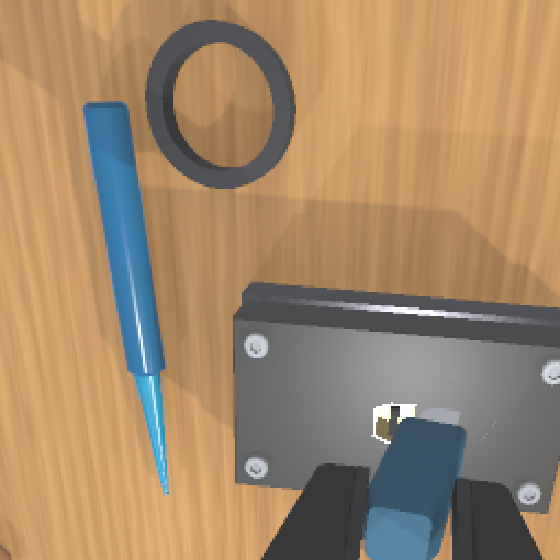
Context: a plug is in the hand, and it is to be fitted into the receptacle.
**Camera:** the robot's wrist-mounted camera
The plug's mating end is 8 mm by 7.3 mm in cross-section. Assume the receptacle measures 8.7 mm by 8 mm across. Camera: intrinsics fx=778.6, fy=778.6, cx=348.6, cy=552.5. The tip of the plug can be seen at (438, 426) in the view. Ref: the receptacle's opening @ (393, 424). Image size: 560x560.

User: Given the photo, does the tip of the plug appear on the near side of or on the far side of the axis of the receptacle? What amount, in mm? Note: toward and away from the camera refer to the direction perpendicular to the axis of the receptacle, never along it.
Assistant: 7.9 mm to the near side

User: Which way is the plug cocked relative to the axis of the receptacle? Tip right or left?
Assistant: Right

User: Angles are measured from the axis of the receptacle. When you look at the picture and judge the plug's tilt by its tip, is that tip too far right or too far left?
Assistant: The tip is too far right.

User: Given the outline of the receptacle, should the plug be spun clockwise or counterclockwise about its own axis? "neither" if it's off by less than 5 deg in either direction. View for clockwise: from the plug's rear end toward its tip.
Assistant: neither

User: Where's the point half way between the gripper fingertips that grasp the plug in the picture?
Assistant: (411, 482)

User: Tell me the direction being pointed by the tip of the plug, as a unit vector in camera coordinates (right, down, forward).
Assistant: [0.23, -0.50, 0.83]

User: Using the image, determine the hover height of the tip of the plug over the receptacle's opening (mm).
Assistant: 20.2

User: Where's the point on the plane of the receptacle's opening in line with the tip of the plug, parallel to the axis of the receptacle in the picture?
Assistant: (438, 392)
